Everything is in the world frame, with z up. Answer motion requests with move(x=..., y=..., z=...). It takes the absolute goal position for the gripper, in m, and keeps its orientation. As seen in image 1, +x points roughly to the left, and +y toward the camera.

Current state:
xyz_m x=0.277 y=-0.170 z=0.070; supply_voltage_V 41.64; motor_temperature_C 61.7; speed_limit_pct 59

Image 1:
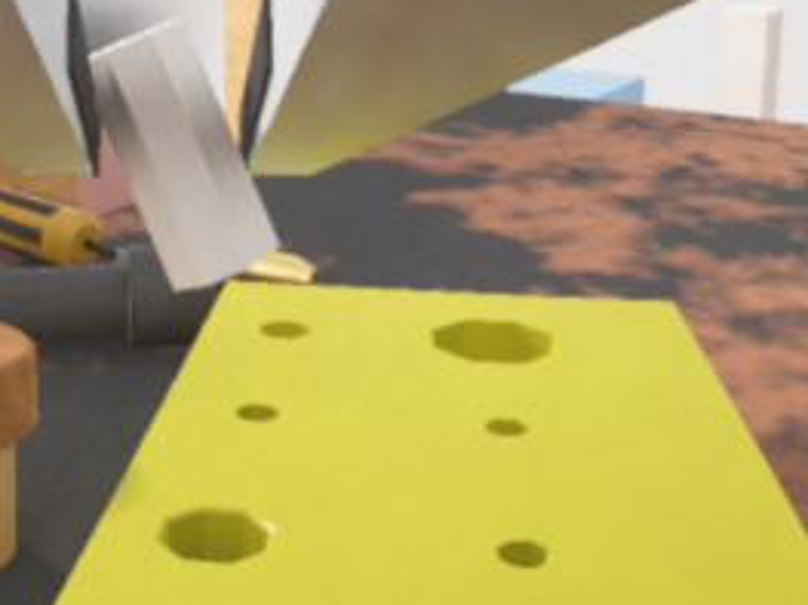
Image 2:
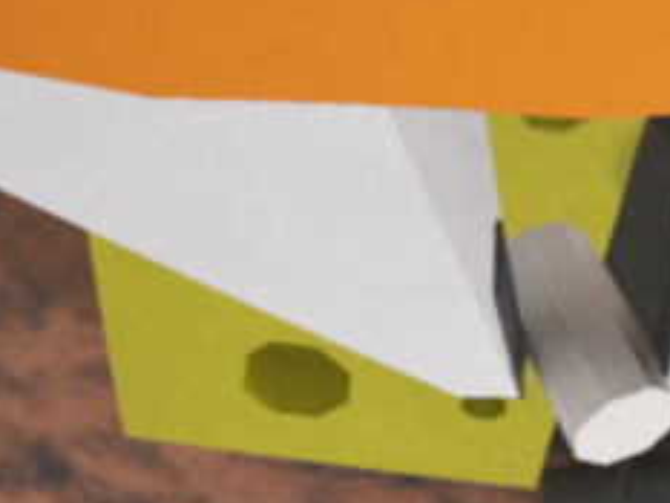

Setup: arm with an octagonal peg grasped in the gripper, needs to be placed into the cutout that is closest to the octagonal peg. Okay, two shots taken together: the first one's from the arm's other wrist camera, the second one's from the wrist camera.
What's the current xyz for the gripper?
x=0.277 y=-0.170 z=0.070

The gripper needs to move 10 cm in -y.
move(x=0.277, y=-0.270, z=0.070)

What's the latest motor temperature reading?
61.7 C

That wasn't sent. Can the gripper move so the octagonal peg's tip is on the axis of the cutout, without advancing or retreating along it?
move(x=0.278, y=-0.169, z=0.070)
